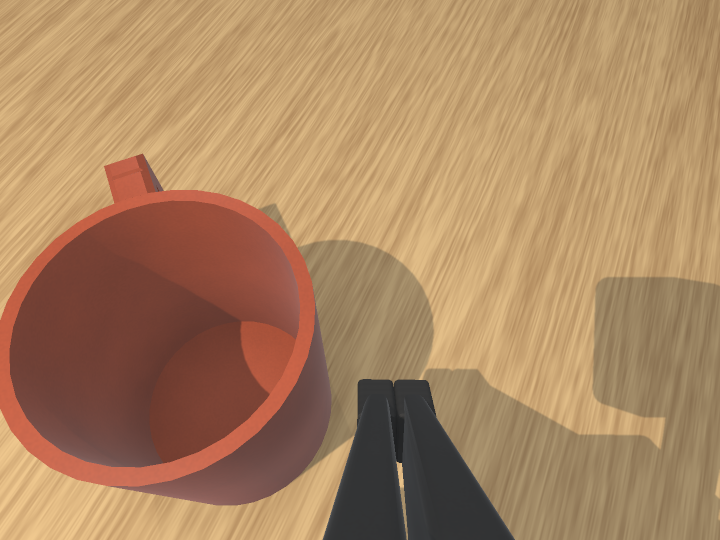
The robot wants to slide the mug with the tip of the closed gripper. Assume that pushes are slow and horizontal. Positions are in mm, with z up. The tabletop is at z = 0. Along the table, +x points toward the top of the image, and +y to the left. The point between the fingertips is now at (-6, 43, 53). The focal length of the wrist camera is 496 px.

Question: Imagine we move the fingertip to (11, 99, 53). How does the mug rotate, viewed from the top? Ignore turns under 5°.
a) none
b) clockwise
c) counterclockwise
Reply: a
